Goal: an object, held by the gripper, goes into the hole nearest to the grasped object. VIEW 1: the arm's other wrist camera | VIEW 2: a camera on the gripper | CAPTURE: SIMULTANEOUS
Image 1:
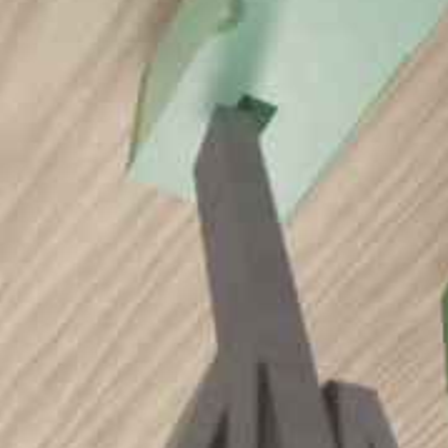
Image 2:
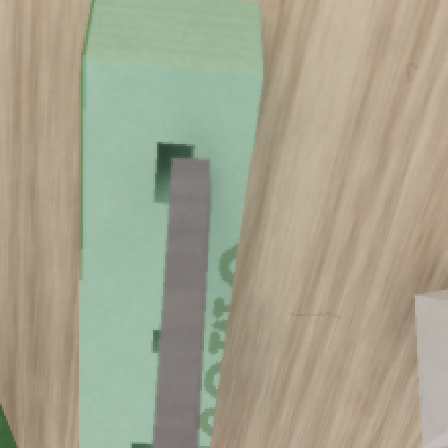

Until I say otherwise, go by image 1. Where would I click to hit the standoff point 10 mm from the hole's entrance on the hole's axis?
(241, 178)
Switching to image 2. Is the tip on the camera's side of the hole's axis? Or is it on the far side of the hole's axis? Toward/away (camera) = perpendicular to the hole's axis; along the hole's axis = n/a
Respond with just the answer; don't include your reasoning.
camera's side
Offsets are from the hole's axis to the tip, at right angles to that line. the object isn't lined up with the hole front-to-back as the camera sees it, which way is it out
forward, toward the camera
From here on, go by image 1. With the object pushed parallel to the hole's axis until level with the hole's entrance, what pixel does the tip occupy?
(223, 125)
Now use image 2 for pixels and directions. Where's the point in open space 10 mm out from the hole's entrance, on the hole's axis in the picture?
(171, 216)
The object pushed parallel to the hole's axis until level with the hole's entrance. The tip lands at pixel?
(192, 167)
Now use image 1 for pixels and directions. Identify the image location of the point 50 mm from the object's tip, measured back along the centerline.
(264, 360)
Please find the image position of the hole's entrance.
(245, 125)
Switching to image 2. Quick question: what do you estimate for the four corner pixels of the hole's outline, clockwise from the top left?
(157, 142), (195, 145), (189, 205), (153, 202)
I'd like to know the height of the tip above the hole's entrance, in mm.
3 mm
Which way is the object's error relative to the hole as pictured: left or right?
Right
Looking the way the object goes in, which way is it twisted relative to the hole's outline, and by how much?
Counterclockwise, 6°
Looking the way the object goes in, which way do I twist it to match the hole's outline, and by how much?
Clockwise, 6°
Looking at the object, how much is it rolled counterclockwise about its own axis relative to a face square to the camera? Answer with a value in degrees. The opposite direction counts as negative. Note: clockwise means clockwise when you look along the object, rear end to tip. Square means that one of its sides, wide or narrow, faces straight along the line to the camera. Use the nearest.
4
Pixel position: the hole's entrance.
(173, 174)
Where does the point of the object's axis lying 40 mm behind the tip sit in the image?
(176, 437)
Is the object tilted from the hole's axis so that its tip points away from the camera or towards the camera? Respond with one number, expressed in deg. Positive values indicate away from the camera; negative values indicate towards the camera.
-19
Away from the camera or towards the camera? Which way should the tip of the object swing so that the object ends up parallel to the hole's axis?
away
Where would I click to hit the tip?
(192, 178)
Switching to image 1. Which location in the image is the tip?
(222, 140)
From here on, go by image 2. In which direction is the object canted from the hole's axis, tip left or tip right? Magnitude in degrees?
right, 1°
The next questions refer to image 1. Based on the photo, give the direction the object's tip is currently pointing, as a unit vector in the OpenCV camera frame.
[-0.16, -0.49, 0.86]
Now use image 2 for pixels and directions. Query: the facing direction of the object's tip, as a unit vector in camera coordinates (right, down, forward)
[0.04, -0.91, 0.41]
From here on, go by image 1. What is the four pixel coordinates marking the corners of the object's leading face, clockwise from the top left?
(217, 105), (248, 113), (226, 173), (195, 165)
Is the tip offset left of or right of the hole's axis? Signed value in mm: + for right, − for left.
-3
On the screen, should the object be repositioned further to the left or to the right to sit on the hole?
It should be repositioned further to the right.
